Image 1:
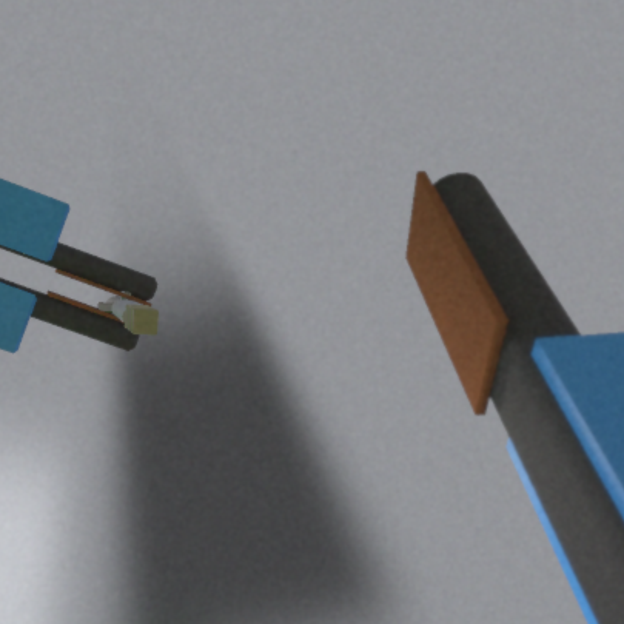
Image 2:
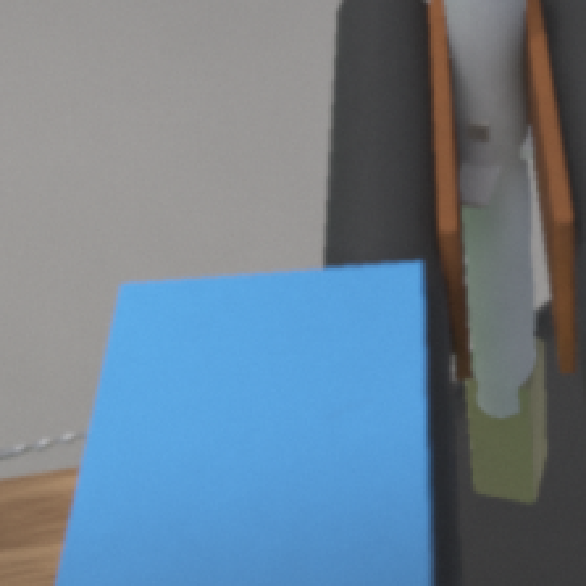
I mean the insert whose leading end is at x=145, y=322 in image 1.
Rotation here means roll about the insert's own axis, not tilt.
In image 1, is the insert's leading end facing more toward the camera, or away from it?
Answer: toward
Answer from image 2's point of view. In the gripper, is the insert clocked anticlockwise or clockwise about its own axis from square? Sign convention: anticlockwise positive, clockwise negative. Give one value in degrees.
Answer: -16
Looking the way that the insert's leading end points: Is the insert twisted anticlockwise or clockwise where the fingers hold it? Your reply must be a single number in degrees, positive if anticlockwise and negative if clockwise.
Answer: -16
